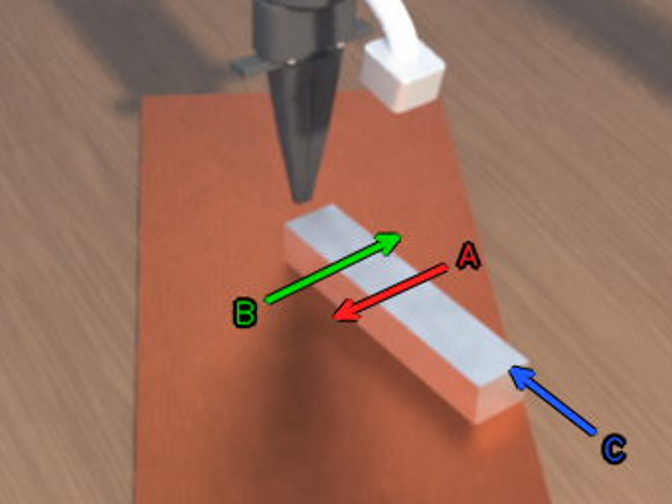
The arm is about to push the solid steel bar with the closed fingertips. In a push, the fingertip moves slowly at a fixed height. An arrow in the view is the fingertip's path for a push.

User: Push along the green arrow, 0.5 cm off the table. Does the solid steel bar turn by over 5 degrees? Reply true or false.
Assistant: true
